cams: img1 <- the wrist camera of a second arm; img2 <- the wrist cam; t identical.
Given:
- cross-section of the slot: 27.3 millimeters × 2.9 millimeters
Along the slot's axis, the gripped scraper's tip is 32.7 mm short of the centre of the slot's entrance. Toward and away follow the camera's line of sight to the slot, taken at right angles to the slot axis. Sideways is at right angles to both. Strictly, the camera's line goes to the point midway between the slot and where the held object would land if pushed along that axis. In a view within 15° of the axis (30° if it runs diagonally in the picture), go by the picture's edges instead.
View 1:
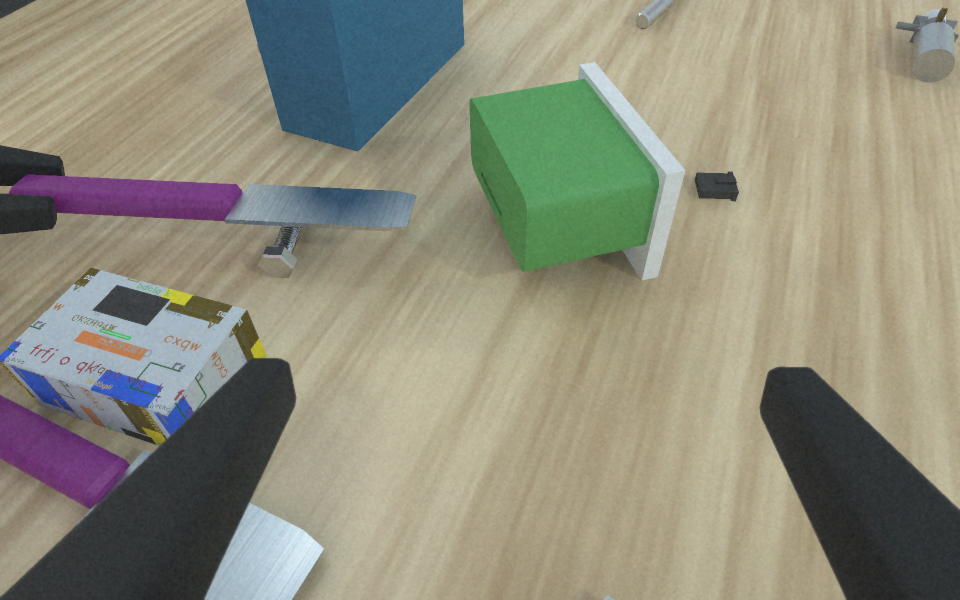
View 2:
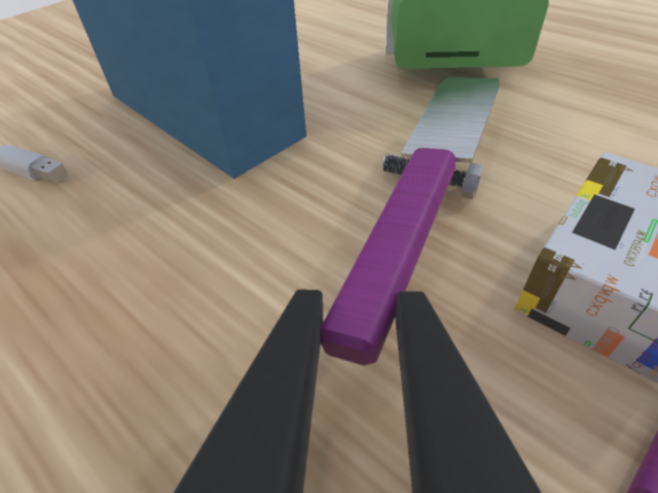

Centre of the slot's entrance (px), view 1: [491, 193]
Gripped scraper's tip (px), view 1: [411, 211]
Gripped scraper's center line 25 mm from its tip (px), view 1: [347, 208]
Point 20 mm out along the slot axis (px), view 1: [442, 203]
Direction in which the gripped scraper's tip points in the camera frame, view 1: [1.00, 0.06, -0.06]
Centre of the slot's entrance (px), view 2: [452, 54]
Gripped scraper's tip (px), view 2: [472, 78]
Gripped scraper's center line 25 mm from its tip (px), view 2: [460, 104]
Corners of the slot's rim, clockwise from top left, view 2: [426, 52], [479, 51], [478, 56], [425, 57]
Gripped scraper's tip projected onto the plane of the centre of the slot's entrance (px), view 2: [461, 48]
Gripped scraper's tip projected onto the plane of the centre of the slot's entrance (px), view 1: [494, 194]

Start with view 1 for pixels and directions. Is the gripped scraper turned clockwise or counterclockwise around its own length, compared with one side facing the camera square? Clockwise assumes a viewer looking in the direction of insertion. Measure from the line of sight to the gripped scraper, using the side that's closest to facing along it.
Clockwise

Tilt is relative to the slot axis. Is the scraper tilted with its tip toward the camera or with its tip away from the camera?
It's tilted 16° with its tip toward the camera.

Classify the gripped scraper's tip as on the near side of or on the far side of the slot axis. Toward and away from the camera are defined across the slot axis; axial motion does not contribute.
Near side

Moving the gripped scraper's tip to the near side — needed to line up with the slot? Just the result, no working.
No

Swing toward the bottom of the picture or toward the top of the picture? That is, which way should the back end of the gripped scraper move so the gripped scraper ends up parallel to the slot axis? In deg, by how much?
14° down

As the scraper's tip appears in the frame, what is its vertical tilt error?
Tip tilted down

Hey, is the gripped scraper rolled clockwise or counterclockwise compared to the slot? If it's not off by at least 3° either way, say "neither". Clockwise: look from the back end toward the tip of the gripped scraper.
Counterclockwise

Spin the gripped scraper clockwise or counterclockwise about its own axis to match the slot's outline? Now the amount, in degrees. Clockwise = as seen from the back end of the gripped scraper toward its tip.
8° clockwise

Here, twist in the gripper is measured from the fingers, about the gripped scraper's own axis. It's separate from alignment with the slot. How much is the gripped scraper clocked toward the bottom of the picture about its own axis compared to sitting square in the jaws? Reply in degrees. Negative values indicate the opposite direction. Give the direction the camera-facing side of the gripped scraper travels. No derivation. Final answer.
-8

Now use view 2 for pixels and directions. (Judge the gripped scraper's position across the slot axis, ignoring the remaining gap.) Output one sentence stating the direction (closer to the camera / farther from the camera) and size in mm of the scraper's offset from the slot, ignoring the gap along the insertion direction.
The scraper is 1 mm closer to the camera.

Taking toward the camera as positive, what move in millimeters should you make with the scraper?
-1 mm
